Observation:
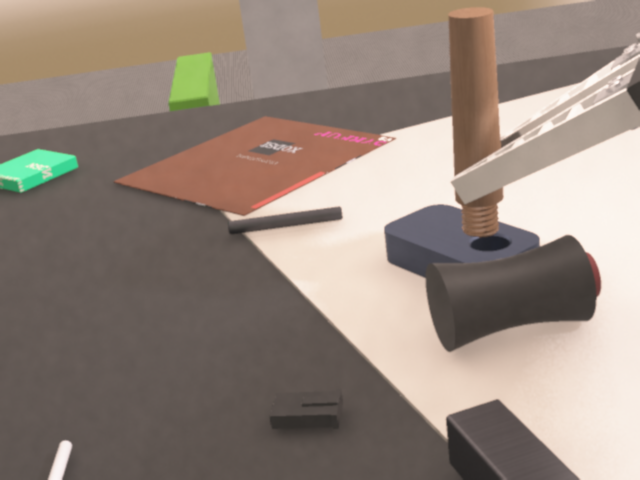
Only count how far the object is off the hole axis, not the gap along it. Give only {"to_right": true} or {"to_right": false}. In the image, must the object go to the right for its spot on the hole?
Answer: {"to_right": true}
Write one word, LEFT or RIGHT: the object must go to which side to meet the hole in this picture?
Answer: RIGHT
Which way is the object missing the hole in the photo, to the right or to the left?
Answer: It's missing it to the left.
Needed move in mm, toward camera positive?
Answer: -10.4 mm
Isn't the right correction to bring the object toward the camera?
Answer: No
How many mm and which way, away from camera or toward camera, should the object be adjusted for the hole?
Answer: 10.4 mm away from the camera.
